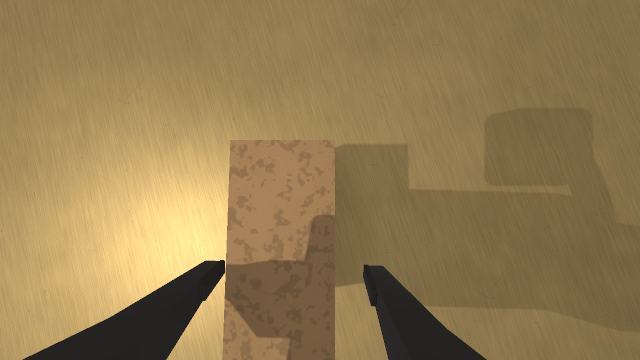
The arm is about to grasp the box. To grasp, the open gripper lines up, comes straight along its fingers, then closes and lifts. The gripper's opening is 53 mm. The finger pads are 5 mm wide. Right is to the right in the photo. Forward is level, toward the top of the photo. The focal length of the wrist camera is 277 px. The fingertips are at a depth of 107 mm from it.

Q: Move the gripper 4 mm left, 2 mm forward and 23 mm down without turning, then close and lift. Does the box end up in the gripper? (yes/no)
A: yes

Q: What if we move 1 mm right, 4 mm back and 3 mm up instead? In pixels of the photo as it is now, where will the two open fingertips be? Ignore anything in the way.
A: (225, 279) and (367, 284)

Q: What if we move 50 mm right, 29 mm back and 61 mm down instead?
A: (344, 293) and (433, 296)
